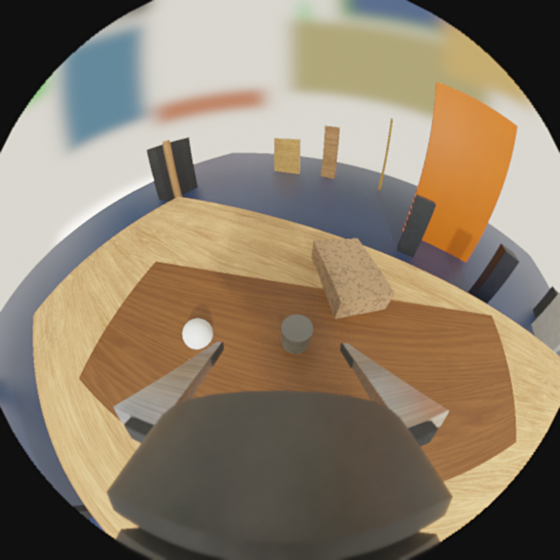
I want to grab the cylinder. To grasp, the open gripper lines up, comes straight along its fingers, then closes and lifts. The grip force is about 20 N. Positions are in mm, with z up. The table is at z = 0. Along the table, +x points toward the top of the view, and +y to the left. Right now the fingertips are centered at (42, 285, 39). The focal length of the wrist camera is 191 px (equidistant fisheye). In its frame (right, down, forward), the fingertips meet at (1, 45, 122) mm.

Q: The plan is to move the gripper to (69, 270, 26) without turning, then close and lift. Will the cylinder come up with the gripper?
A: No

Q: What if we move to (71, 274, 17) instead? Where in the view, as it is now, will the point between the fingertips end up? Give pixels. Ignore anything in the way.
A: (295, 326)
